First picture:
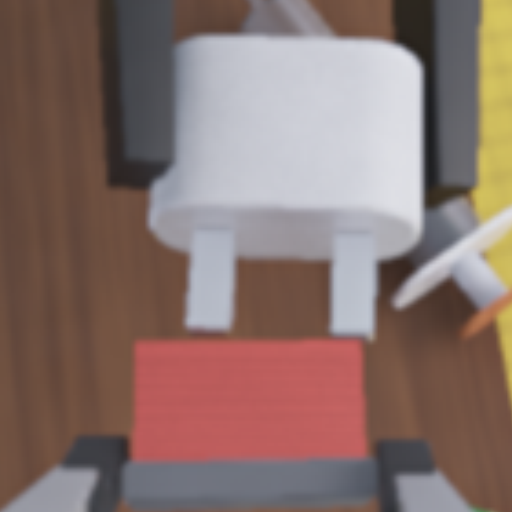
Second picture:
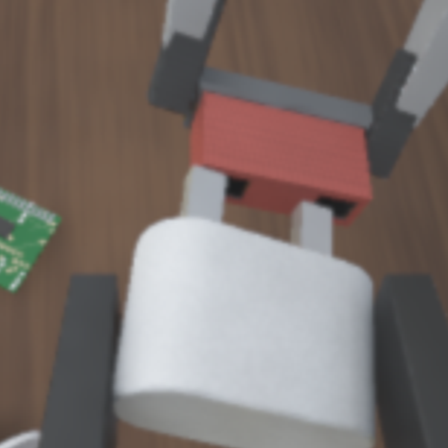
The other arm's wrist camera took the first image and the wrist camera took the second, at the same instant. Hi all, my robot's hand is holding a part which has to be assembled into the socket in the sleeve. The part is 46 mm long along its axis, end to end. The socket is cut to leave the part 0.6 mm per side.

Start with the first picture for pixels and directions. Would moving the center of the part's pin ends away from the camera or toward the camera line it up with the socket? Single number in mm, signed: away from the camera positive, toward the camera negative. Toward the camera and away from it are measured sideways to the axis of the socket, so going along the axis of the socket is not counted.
2

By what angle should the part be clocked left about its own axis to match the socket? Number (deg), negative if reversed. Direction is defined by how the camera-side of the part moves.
-5.1

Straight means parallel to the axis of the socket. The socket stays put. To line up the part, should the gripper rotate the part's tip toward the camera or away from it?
Rotate the tip 2.8° away from the camera.

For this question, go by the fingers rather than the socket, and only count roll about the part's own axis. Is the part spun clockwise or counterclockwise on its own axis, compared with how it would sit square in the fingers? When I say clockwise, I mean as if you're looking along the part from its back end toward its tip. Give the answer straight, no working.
Clockwise

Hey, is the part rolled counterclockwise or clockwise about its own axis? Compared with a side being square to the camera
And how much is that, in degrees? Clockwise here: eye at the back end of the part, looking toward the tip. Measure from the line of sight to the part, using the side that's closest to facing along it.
Clockwise, 2.8 deg
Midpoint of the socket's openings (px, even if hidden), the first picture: x=248, y=349
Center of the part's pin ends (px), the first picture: x=280, y=335
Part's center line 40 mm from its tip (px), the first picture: x=290, y=104
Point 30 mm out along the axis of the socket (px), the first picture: x=245, y=168
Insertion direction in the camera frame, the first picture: [0.03, 0.97, -0.25]
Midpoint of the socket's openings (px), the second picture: x=280, y=197
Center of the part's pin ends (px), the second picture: x=260, y=192
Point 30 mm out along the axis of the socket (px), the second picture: x=286, y=337
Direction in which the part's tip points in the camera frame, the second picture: [0.11, -0.89, 0.44]
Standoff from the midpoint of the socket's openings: 2 mm
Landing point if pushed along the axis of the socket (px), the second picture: x=260, y=186
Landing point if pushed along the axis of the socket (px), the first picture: x=280, y=345
